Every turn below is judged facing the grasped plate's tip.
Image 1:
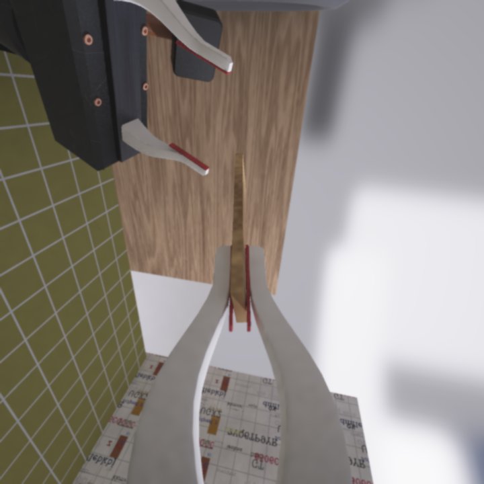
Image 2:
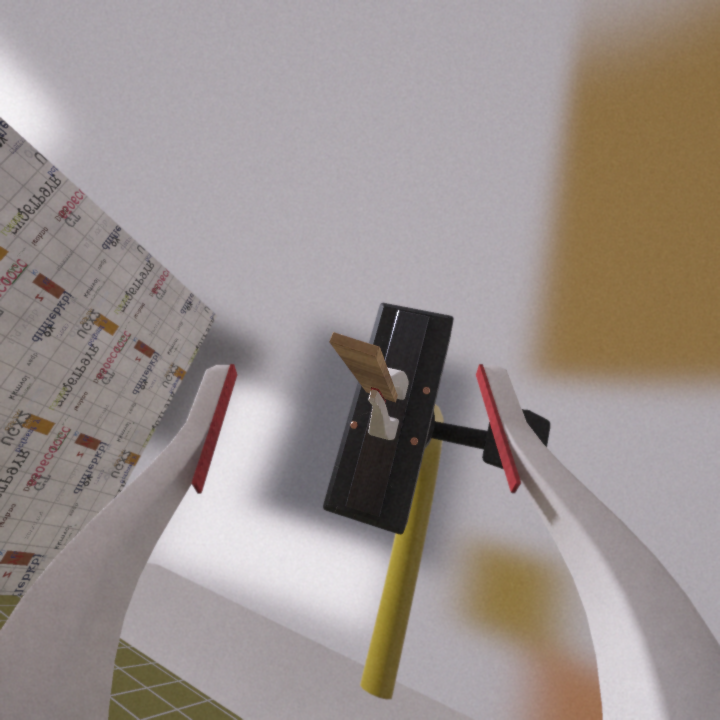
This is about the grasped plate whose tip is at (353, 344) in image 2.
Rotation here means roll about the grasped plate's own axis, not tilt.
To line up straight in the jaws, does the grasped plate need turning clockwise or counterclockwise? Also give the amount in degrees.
counterclockwise, 6°

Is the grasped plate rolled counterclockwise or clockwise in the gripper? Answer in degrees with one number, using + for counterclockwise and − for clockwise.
-6
